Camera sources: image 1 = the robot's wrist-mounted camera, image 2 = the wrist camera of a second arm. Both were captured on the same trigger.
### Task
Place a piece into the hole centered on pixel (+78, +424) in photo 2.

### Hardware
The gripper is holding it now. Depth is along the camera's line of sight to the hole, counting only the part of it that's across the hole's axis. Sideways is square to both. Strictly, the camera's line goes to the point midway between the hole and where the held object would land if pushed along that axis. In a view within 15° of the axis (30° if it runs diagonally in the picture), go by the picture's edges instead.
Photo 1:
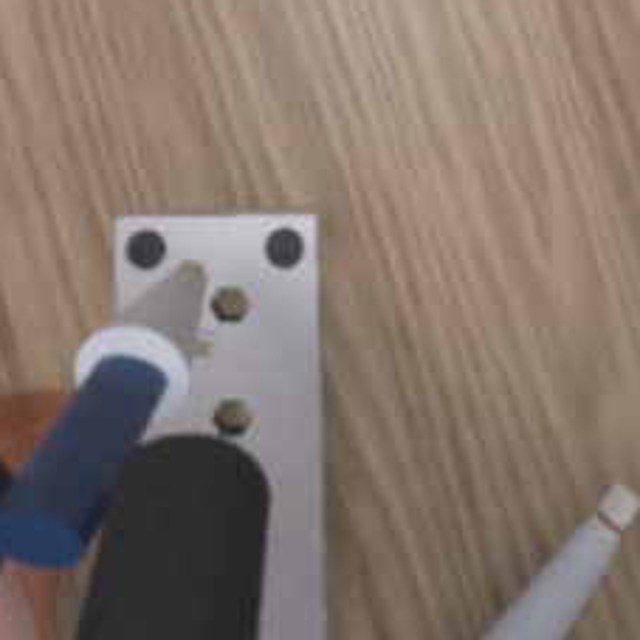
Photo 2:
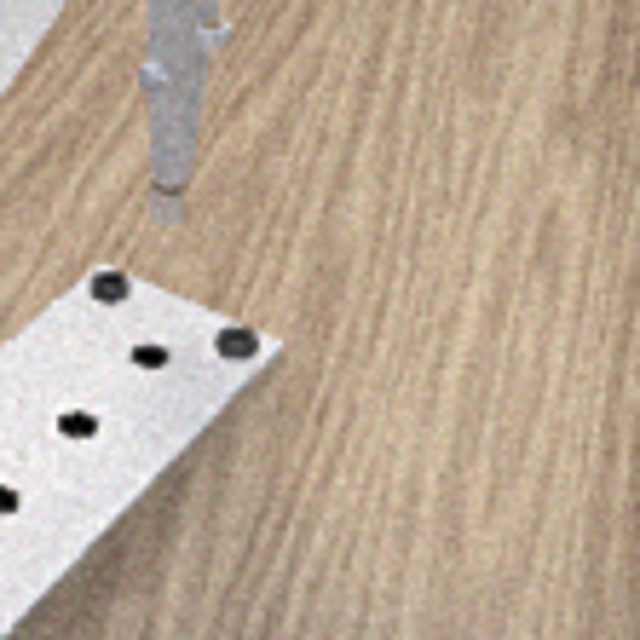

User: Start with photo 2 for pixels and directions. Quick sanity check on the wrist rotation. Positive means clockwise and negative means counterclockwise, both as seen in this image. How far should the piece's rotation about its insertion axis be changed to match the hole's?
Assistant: -15°

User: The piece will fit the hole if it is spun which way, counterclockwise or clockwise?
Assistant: counterclockwise

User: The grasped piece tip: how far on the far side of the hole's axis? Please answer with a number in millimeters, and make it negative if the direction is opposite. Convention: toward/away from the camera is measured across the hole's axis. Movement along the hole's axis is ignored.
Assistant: +25.1

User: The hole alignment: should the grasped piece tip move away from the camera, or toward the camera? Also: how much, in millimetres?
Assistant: Toward, 25.1 mm
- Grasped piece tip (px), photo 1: (190, 275)
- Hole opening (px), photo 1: (231, 418)
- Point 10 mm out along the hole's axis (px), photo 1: (225, 440)
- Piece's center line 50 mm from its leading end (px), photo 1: (129, 377)
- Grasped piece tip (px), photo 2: (167, 215)
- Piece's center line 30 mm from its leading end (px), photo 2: (180, 28)
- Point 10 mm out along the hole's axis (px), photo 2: (79, 370)
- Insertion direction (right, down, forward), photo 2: [-0.05, 0.74, 0.67]
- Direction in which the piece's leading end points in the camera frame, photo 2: [-0.05, 0.74, 0.67]
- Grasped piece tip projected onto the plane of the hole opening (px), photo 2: (161, 316)
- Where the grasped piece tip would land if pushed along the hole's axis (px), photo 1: (205, 250)

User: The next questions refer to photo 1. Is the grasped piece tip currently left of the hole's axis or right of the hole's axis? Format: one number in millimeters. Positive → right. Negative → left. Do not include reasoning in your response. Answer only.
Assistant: -14.4

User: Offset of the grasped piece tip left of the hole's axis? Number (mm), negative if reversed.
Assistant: +14.4
